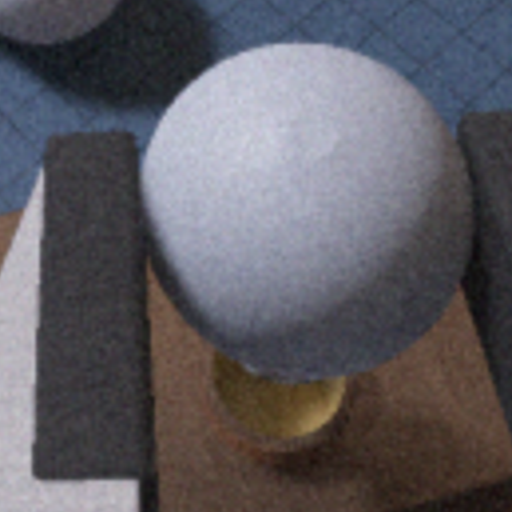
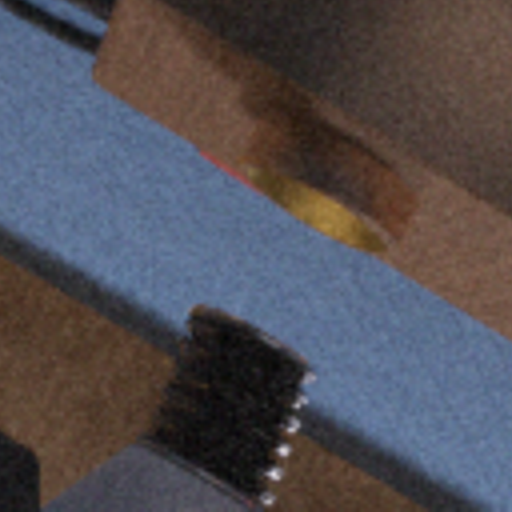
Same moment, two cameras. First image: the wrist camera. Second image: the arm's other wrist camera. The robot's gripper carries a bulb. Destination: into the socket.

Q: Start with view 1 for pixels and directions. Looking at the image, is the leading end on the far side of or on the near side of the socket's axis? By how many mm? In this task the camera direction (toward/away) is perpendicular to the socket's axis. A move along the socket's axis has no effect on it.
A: 0.3 mm to the far side

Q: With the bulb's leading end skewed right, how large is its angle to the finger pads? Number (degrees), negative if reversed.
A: 0

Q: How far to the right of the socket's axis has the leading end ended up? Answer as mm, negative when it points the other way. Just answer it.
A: 0.2

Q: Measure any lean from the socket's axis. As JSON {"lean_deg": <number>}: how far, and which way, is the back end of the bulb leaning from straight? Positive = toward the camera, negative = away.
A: {"lean_deg": 2}

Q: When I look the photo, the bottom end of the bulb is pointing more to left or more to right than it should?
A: right

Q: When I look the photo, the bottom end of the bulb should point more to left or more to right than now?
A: left

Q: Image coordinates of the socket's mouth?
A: [277, 371]

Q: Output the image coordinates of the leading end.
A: [288, 325]

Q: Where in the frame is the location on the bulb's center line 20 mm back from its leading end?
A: [296, 256]

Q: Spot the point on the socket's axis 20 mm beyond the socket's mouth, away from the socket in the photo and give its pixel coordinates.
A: [290, 305]

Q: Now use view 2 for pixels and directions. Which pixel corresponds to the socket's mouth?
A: [315, 210]

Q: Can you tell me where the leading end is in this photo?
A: [254, 337]

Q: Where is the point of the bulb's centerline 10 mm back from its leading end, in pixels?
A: [214, 440]

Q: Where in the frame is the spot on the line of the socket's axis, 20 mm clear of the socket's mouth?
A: [230, 401]

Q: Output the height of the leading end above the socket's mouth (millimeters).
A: 13.7

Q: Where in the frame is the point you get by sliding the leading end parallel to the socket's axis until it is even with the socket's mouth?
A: [312, 208]

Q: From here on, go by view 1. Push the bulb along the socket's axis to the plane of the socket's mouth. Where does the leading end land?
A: [280, 369]
